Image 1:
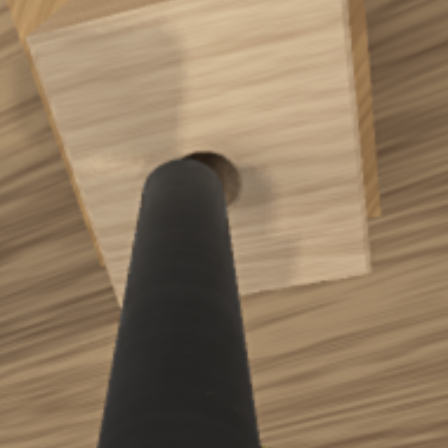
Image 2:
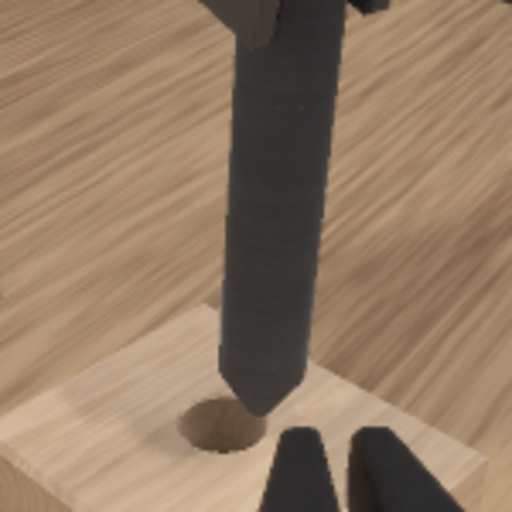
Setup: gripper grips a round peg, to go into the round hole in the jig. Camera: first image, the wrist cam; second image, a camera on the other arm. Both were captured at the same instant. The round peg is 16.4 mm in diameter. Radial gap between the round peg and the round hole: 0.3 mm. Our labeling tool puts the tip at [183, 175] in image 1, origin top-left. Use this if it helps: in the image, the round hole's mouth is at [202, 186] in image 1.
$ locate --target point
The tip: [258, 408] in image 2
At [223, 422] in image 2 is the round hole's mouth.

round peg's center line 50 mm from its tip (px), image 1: [180, 336]
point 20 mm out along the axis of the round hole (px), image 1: [207, 235]
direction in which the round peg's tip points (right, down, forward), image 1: [0.08, -0.40, 0.91]
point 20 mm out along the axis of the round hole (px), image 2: [223, 339]
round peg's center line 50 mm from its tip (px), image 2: [277, 177]
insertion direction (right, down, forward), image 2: [0.03, 0.81, 0.58]
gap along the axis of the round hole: 5.3 mm
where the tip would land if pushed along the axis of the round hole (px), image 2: [258, 429]
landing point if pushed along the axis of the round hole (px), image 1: [183, 165]
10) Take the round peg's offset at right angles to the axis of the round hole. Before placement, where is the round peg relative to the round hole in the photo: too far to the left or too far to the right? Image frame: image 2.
It's too far to the right.
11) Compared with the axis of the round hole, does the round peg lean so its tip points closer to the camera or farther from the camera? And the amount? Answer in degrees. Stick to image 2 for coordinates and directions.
farther, 1°
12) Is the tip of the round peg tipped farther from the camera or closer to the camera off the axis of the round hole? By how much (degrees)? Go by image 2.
farther, 1°
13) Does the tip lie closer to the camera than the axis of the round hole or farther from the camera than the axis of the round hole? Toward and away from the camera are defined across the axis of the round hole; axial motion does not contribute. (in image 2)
closer
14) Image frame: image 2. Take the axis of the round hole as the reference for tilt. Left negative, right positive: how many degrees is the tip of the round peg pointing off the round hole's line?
-3°
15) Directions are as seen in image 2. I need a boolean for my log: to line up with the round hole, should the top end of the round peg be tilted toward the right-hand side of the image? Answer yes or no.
no
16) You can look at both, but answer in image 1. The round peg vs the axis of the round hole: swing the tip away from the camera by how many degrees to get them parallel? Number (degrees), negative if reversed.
-3
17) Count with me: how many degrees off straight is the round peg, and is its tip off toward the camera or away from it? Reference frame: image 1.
3 degrees, away from the camera.
